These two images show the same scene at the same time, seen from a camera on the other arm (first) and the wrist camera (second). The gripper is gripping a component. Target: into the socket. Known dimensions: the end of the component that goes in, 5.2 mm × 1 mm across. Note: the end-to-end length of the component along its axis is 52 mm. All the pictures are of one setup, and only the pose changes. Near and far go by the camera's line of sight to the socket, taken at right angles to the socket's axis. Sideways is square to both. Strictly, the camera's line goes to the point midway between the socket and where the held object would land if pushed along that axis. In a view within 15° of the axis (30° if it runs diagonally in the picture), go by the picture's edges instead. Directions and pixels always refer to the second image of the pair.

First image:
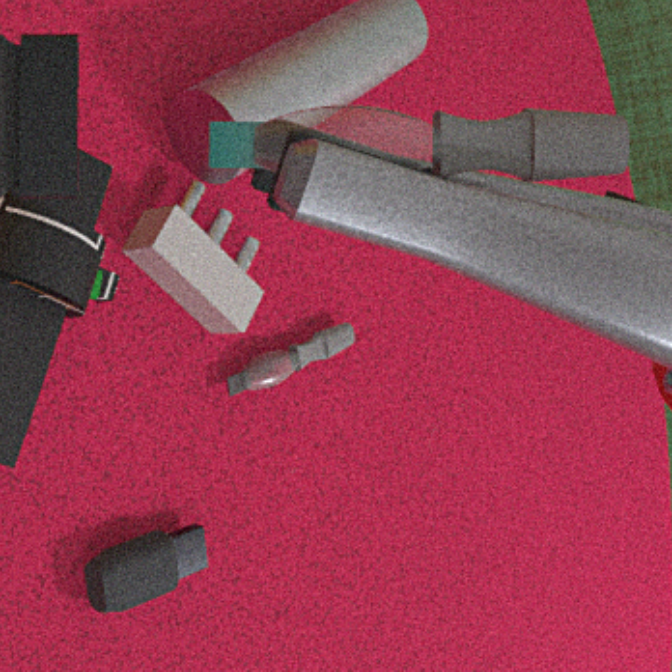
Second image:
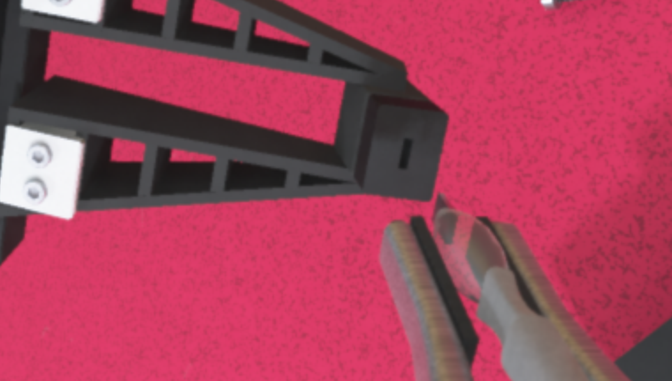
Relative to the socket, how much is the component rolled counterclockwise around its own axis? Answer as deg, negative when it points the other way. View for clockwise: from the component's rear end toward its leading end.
-1.5
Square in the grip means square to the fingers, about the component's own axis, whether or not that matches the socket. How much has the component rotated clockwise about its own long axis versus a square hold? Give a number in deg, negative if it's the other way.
8.7
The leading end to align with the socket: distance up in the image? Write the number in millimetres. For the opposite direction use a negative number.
3.2
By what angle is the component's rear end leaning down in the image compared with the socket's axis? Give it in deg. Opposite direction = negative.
-0.7
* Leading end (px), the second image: (437, 206)
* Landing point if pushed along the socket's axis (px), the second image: (406, 170)
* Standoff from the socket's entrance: 15.1 mm

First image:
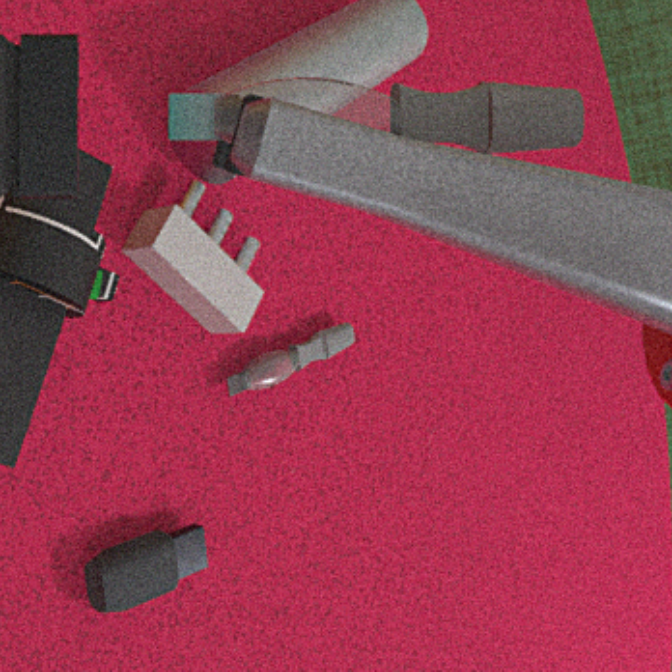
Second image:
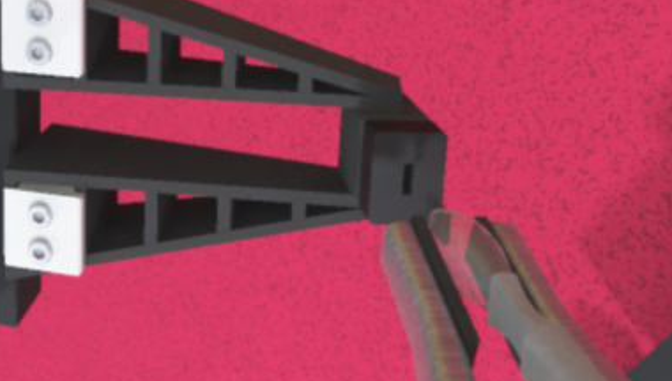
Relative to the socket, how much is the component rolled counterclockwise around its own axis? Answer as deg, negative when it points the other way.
0.0
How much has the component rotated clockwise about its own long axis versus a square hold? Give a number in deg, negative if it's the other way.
0.0
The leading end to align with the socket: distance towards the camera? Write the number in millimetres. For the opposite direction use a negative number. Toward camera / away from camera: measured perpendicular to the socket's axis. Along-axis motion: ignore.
0.0
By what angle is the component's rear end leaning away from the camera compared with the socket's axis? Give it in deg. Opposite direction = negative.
0.0
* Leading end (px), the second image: (428, 205)
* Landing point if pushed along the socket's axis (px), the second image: (407, 179)
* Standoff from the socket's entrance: 10.3 mm
